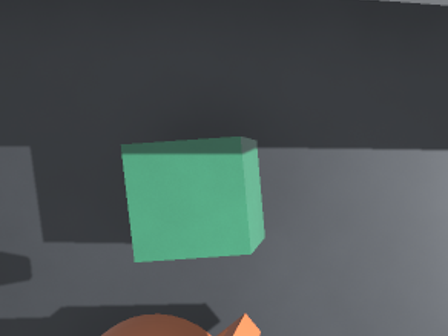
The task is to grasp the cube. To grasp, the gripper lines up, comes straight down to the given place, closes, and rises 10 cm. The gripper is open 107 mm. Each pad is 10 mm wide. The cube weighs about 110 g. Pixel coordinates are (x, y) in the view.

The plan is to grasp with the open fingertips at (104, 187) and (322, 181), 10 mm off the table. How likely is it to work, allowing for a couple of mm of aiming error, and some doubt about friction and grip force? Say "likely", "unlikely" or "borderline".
likely
